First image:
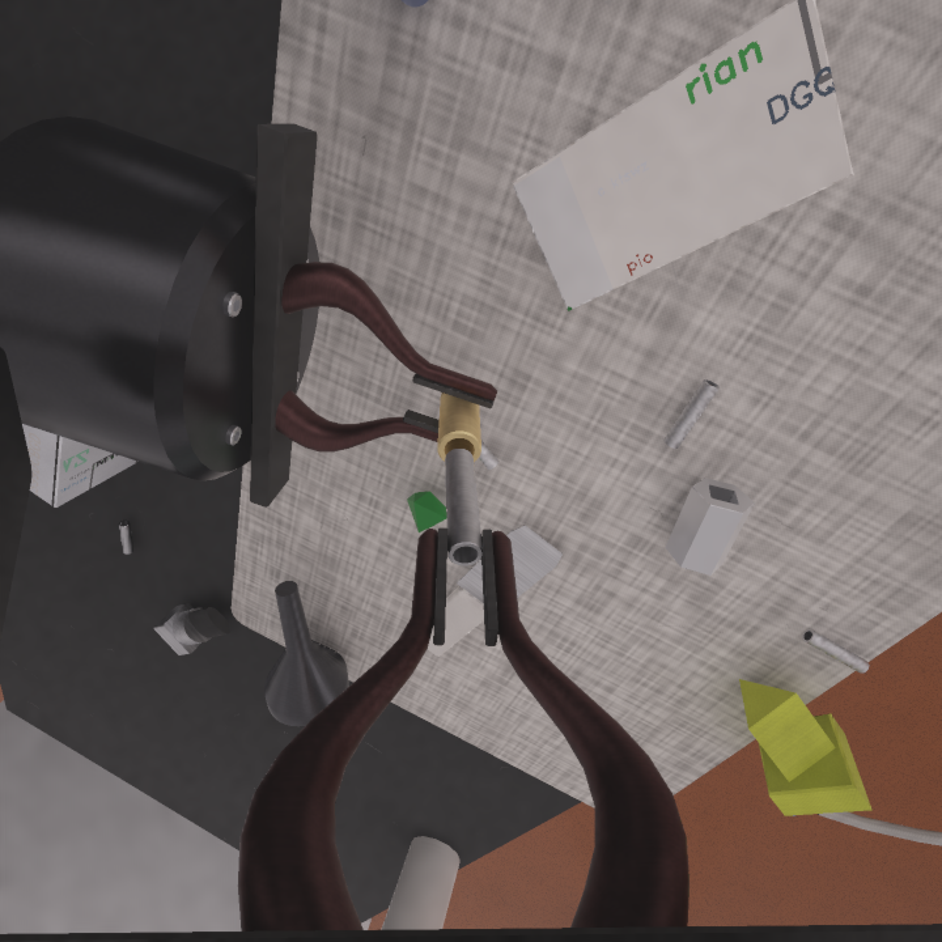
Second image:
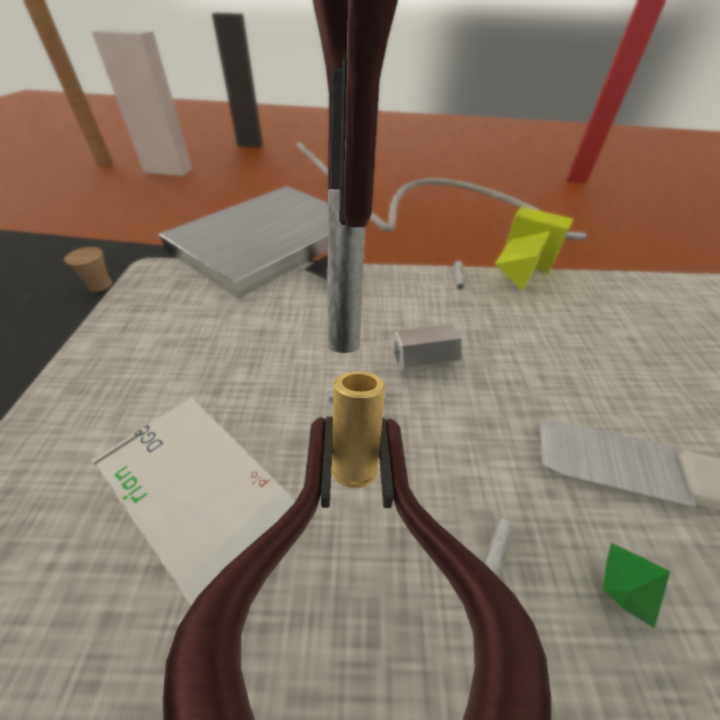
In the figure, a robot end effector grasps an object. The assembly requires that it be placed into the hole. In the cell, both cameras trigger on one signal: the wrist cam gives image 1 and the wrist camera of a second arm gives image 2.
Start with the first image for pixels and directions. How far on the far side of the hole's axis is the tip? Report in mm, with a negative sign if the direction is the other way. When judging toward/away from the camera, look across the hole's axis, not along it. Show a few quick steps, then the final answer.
The first image: tip at (459, 459), hole at (459, 450)
The second image: tip at (343, 346), hole at (359, 382)
Let g be the gap along the axis, d the offset away from the first image's camera, and s the offset to the right in the first image
s ≈ -0.1 mm
In the first image it looks 2.0 mm out along the axis: 0.59 g + 0.8 d = 2.0
In the second image it looks 6.5 mm out along the axis: 0.87 g + 0.16 d + 0.47 s = 6.5
Solving: g = 8.2 mm, d = -3.5 mm
=> -3.5
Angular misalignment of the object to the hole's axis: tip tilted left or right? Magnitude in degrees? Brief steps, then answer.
Tip at (459, 459)
20 mm back along its center line: (463, 526)
If it were straight, that would be at (458, 526)
The difference has a component of 4.7 px right
At about 5.46 px/mm, that's 4.7 / 5.46 = 0.9 mm
Its tail end leans asin(0.9 / 20) = 3° that way, so its tip points left
=> left, 3°
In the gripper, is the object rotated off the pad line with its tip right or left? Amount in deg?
left, 2°
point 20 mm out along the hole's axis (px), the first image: (459, 509)
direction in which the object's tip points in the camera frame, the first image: [-0.06, -0.62, 0.78]
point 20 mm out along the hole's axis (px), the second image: (365, 284)
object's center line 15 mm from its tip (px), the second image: (345, 265)
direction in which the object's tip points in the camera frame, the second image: [-0.04, 0.92, 0.40]
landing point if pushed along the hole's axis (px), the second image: (342, 384)
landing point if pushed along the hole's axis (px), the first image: (459, 437)
